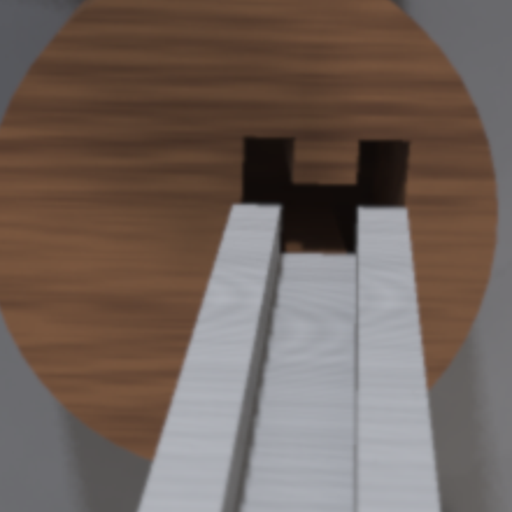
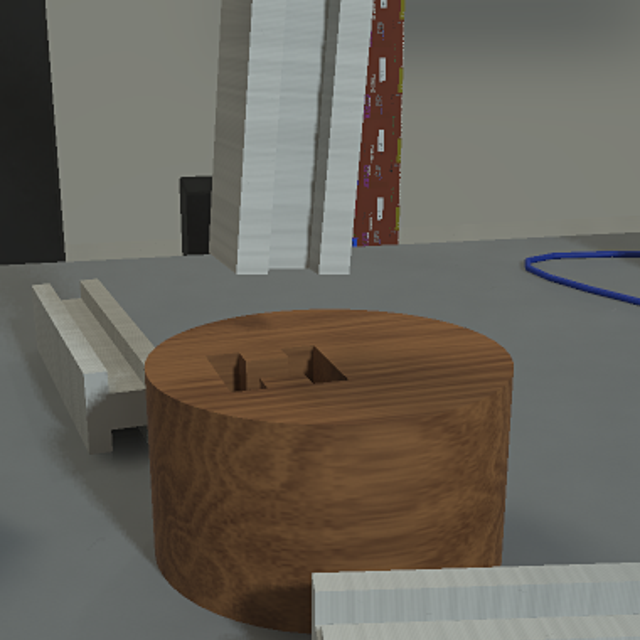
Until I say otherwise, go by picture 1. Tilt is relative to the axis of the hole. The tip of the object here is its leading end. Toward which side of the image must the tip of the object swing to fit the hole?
Left
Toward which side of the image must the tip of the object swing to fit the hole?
Left
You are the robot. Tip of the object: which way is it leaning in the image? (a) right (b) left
a
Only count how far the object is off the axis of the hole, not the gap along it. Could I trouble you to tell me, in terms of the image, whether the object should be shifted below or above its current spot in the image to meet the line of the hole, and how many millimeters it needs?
Above, 5 mm
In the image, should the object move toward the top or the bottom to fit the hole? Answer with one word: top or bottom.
top
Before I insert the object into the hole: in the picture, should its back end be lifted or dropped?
Lifted
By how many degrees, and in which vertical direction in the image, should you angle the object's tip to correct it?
2° down
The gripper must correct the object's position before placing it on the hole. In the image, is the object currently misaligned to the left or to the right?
To the left
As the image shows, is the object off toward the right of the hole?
No
